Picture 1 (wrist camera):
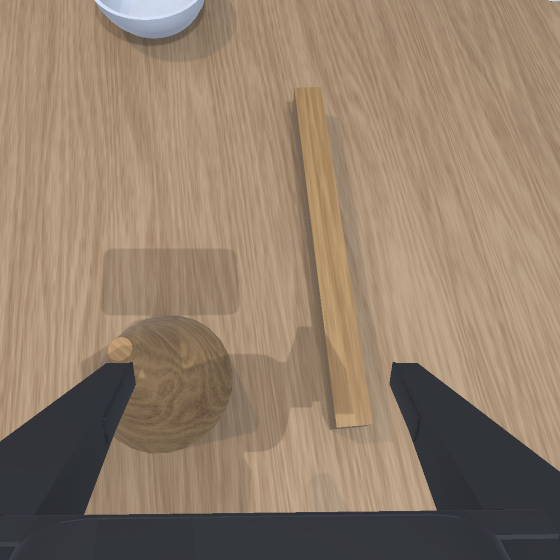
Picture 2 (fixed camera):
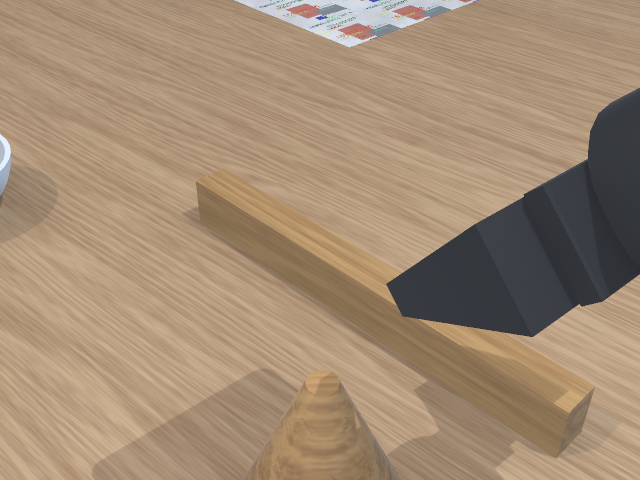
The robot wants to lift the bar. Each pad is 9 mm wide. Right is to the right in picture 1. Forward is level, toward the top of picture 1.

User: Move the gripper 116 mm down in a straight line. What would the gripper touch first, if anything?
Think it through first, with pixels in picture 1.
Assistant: Path of the gripper's tip: (263, 373) to (263, 406)
Height above the table: 122 mm to 6 mm
After 68 mm, a finger hits the wooden cone at (156, 391).
Answer: The wooden cone
